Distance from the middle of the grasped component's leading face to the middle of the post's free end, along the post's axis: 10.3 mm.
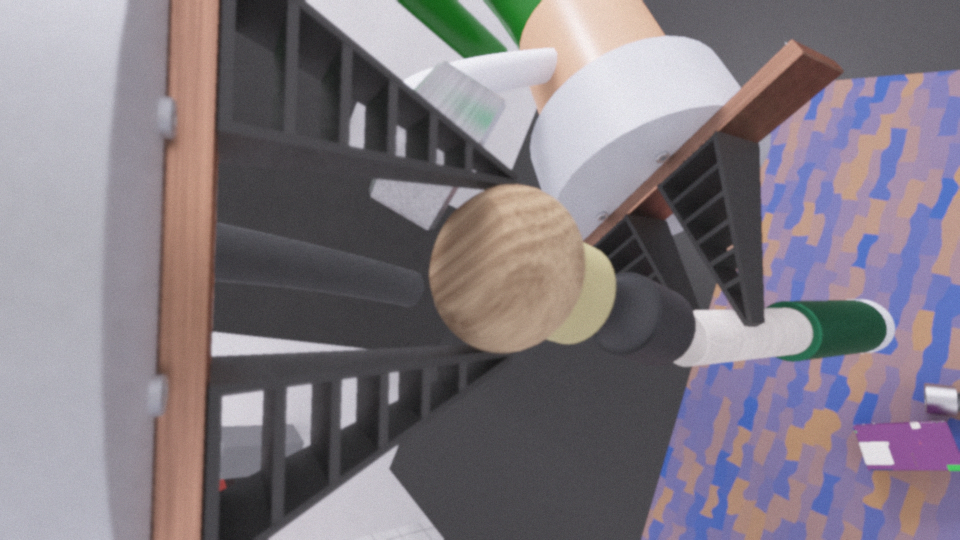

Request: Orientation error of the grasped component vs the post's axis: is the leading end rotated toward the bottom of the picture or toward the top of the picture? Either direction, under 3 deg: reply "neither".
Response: Down
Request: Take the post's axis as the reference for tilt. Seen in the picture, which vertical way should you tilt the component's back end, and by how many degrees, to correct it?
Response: Down, 13°
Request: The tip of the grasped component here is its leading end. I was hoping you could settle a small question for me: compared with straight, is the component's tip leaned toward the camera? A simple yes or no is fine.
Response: No
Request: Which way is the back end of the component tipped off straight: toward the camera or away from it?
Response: The back end is tipped toward the camera.
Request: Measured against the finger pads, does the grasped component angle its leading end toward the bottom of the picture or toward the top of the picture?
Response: Down
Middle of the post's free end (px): (682, 338)
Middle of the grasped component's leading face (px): (657, 326)
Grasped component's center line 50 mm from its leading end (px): (541, 281)
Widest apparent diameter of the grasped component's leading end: 78 px
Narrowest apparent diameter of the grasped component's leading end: 72 px
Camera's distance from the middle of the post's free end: 14.7 cm
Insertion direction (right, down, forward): [0.89, 0.03, 0.46]
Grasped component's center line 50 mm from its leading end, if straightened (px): (511, 334)
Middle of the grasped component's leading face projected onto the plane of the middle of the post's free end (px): (680, 325)
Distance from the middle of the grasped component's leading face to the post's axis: 3.9 mm
